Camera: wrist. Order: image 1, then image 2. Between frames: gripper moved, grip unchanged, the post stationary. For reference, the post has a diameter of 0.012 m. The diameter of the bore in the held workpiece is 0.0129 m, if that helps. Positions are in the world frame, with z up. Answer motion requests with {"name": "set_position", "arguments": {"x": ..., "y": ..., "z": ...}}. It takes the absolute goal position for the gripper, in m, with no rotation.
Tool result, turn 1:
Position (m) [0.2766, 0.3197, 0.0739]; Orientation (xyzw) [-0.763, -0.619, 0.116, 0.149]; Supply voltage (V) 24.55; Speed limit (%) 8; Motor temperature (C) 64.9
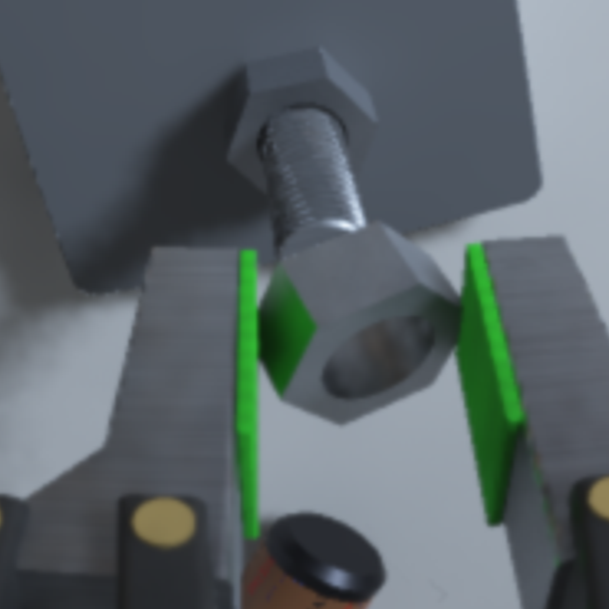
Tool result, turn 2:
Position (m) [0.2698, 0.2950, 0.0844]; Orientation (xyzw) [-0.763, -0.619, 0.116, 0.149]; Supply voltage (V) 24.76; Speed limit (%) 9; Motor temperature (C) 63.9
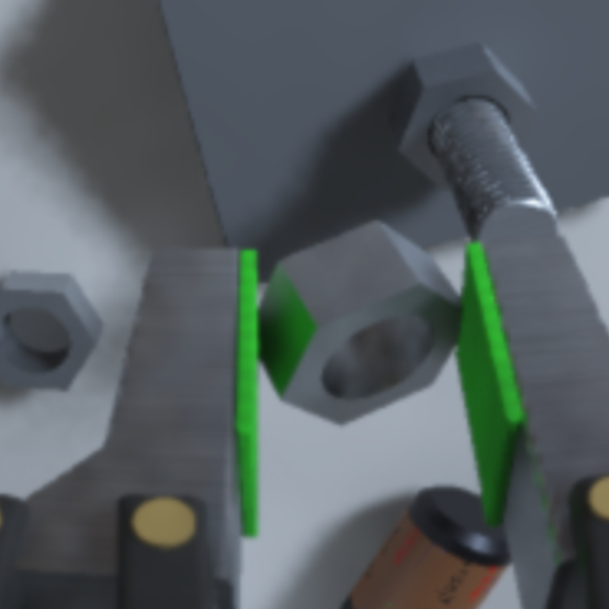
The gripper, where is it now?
[0.2698, 0.2950, 0.0844]
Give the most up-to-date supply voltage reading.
24.76 V
